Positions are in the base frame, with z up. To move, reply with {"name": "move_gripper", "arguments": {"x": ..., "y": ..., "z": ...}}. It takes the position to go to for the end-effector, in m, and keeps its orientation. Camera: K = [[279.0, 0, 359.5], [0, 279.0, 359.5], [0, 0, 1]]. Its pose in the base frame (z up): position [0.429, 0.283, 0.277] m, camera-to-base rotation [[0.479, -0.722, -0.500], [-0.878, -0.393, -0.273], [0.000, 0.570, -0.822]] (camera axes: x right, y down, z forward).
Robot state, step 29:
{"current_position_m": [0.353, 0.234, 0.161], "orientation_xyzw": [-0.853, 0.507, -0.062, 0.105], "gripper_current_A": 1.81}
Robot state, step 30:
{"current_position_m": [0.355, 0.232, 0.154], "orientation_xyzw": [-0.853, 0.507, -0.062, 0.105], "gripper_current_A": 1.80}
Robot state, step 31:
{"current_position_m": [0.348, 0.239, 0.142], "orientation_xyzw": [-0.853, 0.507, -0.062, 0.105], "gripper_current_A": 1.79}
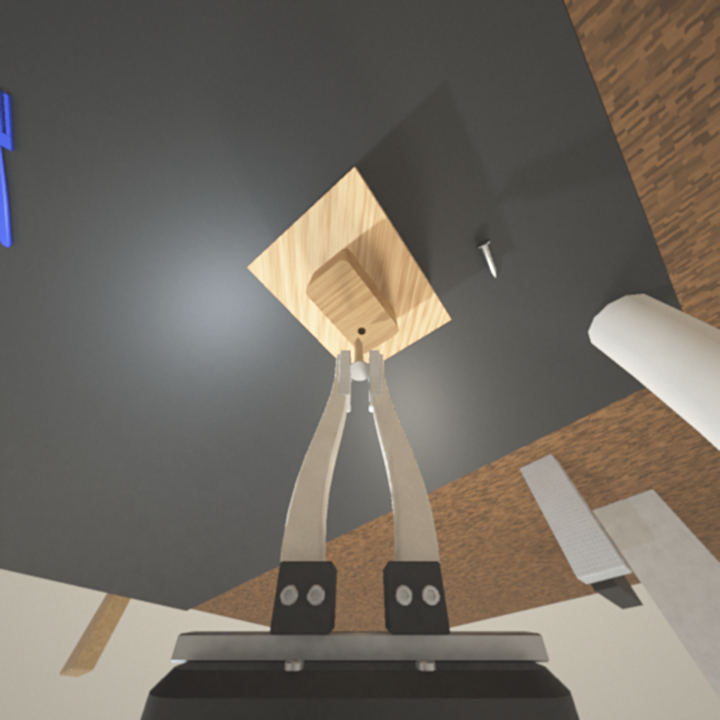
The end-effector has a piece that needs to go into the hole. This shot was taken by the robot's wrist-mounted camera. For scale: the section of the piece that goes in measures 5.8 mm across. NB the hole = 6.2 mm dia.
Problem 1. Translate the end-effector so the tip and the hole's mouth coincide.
{"name": "move_gripper", "arguments": {"x": 0.349, "y": 0.236, "z": 0.132}}
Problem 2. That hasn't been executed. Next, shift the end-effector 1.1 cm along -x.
{"name": "move_gripper", "arguments": {"x": 0.337, "y": 0.239, "z": 0.142}}
